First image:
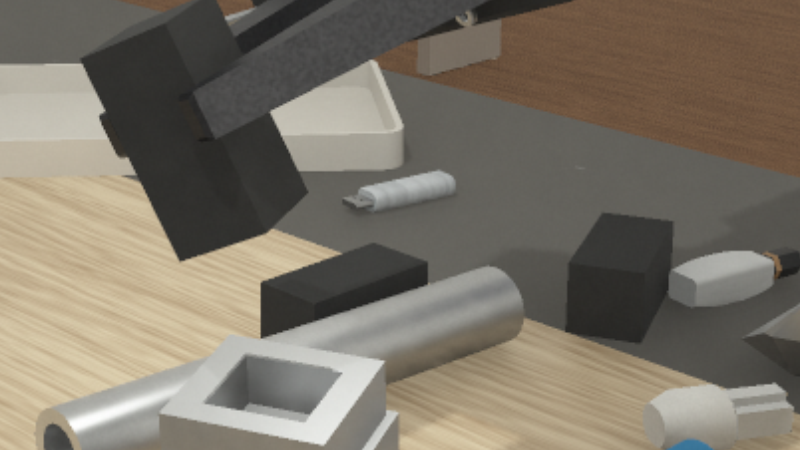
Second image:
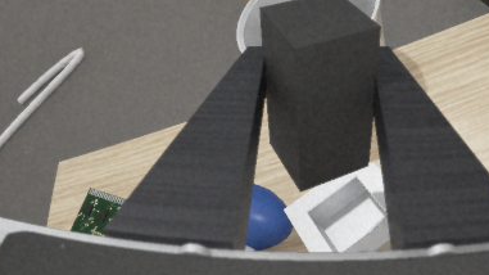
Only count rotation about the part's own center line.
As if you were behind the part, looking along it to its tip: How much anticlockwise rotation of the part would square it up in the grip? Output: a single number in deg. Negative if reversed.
-27

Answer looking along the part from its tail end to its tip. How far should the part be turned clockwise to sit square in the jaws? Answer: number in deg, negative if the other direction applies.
27

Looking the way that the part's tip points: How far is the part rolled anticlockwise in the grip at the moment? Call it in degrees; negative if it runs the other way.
27

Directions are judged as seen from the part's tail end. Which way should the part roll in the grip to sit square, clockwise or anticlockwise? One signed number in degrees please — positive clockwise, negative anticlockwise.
27
